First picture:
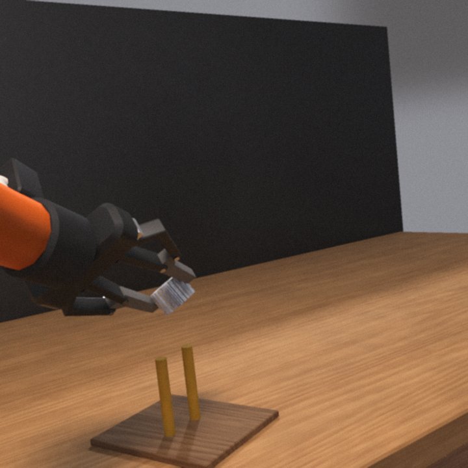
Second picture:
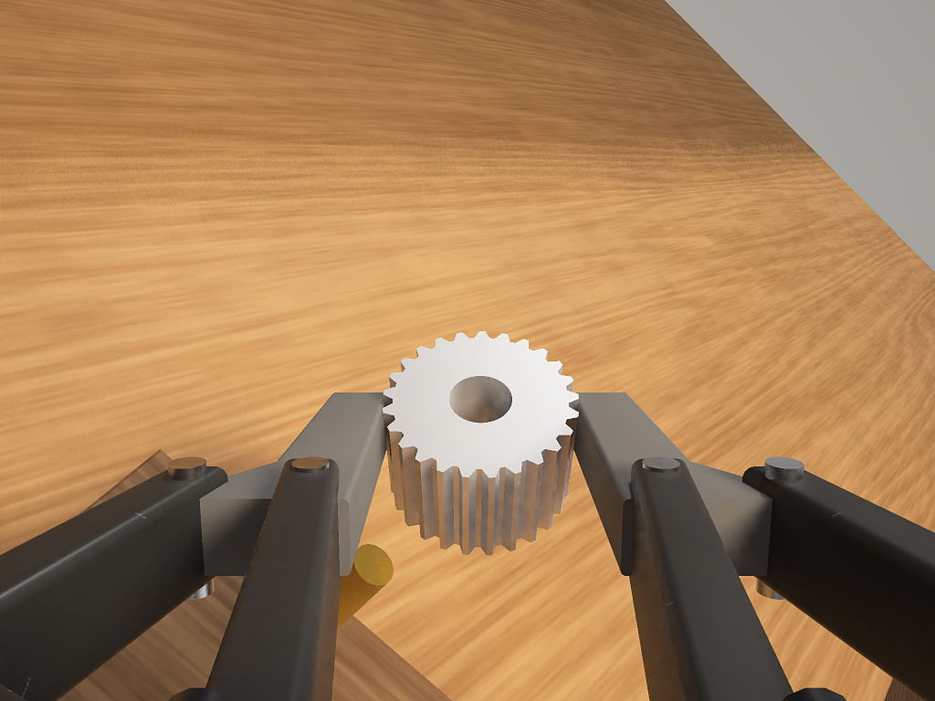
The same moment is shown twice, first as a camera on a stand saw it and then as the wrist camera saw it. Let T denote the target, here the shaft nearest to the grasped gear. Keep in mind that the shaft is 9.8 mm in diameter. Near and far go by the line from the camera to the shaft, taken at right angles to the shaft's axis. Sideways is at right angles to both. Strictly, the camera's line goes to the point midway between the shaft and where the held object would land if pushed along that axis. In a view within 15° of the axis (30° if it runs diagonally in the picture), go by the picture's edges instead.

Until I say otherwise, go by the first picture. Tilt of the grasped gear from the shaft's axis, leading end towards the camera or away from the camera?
Towards

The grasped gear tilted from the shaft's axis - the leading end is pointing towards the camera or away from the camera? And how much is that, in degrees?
7 degrees towards

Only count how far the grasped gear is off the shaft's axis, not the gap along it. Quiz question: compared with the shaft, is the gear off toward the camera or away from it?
Toward it
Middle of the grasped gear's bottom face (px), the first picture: (180, 303)
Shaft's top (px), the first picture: (186, 346)
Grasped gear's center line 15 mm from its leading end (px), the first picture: (169, 290)
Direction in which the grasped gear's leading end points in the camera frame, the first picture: [0.64, 0.76, 0.04]
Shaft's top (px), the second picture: (373, 564)
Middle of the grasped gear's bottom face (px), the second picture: (479, 478)
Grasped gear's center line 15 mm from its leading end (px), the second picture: (480, 426)
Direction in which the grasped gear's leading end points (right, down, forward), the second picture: [0.00, 0.71, 0.70]
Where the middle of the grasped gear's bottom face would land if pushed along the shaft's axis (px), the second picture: (373, 579)
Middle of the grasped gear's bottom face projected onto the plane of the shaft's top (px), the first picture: (185, 347)
